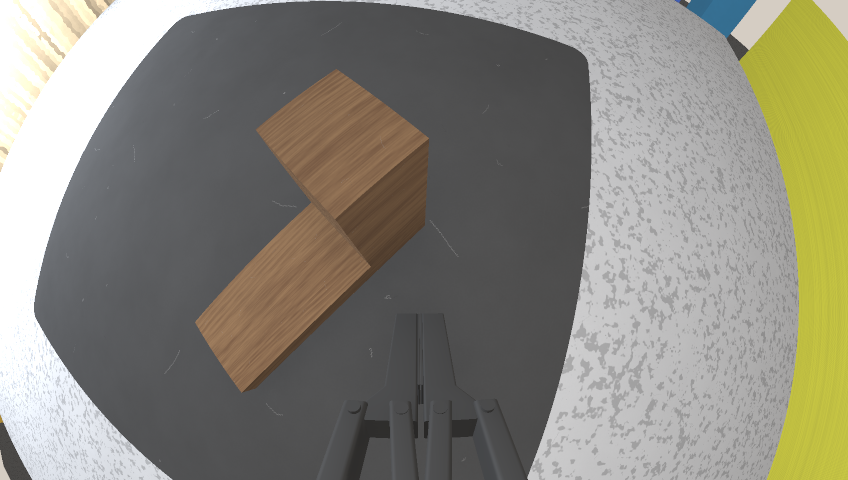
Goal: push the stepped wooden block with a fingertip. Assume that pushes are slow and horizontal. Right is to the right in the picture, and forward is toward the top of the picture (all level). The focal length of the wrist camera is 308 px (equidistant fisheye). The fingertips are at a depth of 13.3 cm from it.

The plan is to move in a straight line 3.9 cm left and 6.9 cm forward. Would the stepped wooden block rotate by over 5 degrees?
Yes.

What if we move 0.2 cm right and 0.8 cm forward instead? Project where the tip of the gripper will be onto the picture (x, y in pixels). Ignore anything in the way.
(423, 307)

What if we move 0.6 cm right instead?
(433, 324)
